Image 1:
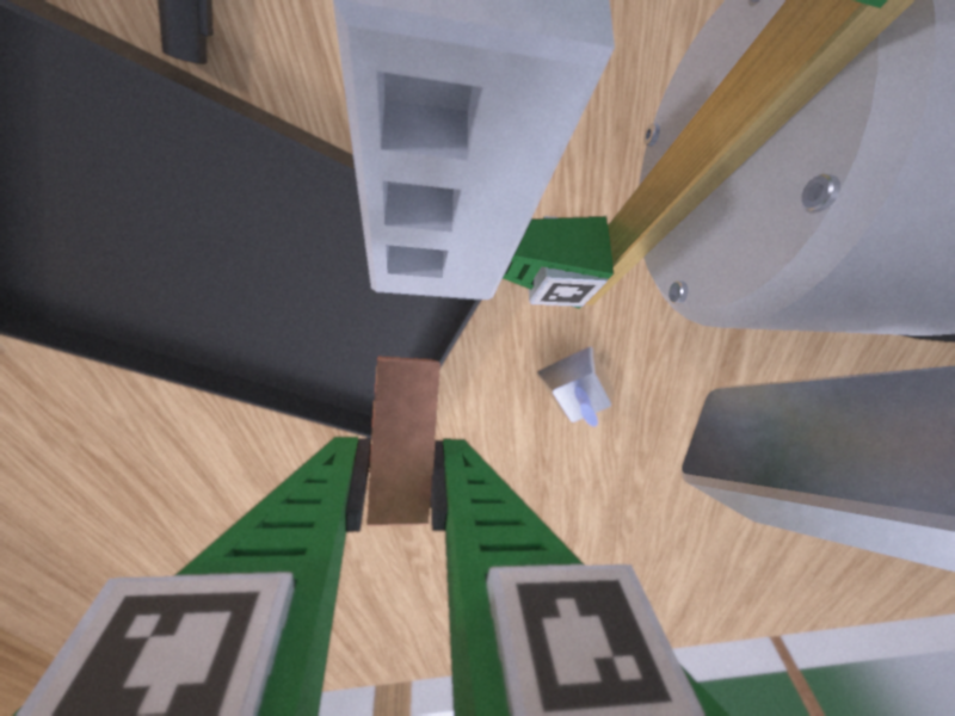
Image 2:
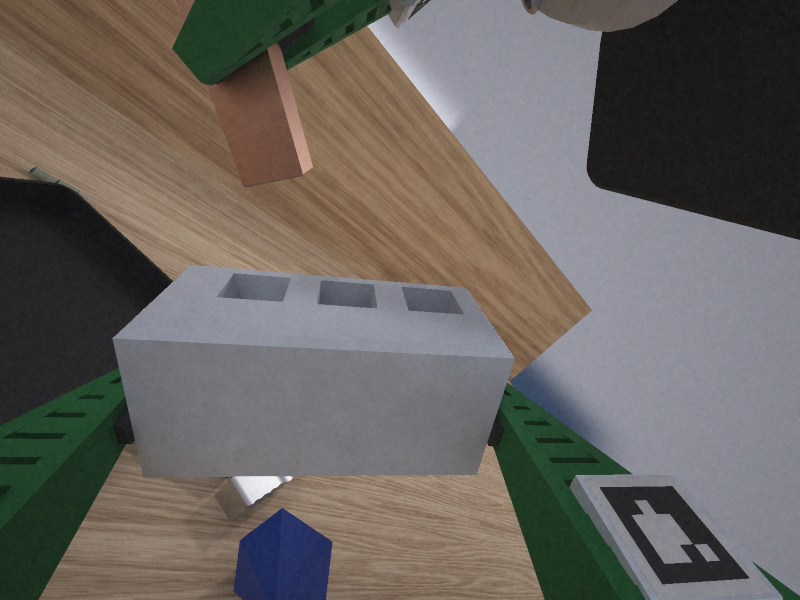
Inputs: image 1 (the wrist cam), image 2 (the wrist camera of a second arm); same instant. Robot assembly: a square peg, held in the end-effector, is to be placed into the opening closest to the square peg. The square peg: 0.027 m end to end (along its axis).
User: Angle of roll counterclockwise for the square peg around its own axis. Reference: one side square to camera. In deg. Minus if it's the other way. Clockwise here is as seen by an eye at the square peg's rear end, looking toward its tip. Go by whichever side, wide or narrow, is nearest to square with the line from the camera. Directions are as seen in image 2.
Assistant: -15
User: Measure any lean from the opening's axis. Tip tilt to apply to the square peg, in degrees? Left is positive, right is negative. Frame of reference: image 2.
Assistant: +18°
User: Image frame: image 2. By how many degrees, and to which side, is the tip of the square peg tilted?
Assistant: 18° to the right
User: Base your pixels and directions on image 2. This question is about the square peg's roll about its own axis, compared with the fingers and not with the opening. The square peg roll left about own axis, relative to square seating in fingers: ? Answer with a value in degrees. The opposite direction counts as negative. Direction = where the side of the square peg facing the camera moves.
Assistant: 4
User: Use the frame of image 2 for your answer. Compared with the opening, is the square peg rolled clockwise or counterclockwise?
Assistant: Clockwise
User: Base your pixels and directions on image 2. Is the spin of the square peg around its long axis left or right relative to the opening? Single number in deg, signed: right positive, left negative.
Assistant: -4
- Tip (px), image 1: (407, 359)
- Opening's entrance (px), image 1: (416, 262)
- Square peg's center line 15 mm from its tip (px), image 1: (401, 446)
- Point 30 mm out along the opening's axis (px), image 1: (409, 418)
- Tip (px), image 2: (280, 177)
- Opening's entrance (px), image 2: (257, 286)
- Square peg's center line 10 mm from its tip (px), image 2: (260, 113)
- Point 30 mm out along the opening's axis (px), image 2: (252, 113)
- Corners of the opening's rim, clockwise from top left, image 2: (234, 273), (291, 277), (282, 301), (216, 297)
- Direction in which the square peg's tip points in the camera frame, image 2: [0.18, 0.88, 0.44]
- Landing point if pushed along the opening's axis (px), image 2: (280, 286)
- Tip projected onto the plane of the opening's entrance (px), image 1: (413, 251)
